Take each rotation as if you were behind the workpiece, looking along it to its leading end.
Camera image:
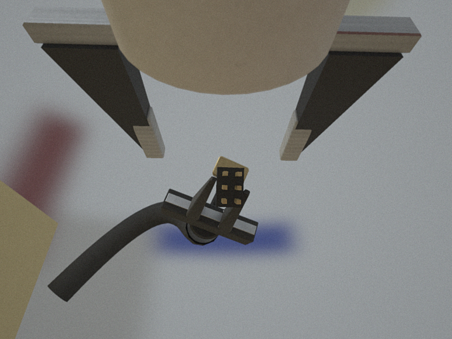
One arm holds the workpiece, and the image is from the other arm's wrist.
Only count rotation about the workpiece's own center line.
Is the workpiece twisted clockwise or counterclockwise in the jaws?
clockwise
